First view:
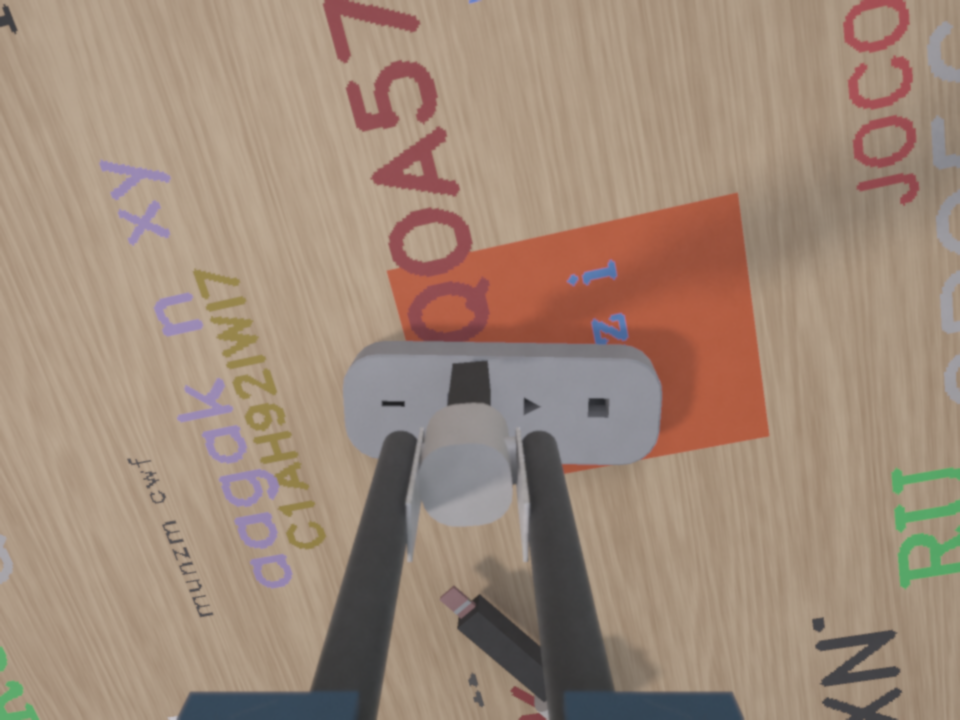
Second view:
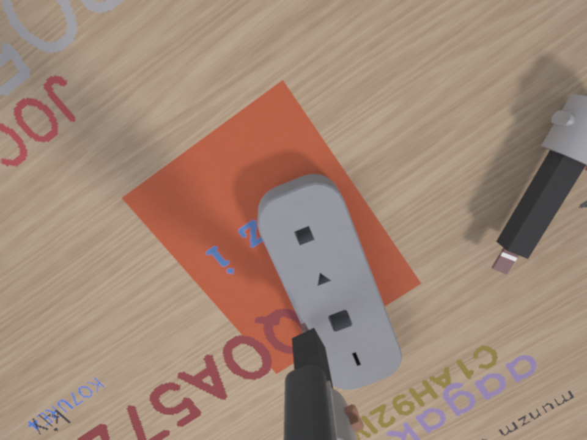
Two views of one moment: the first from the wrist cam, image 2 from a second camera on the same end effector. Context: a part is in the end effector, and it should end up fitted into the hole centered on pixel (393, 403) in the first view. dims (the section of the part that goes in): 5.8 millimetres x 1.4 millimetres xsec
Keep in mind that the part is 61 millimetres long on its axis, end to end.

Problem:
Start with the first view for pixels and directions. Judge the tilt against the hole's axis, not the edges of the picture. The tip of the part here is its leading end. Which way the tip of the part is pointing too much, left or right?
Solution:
It points too much to the left.
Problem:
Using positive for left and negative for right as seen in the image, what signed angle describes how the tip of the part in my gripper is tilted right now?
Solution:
3°
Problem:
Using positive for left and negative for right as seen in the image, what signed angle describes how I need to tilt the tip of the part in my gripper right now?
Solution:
-3°
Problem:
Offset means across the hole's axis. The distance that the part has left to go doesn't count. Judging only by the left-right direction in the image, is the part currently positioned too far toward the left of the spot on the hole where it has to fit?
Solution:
No
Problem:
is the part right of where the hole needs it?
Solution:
yes
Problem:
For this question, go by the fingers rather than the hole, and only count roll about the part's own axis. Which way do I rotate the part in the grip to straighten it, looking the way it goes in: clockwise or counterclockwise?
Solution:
clockwise
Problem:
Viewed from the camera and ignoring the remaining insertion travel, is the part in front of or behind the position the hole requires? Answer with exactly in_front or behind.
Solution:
in_front
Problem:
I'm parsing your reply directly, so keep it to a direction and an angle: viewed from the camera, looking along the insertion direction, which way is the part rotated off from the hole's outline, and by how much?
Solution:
counterclockwise 5°
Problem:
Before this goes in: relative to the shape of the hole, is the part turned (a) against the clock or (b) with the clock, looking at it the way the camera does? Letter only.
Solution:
a
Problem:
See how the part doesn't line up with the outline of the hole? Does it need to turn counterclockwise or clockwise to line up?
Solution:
clockwise
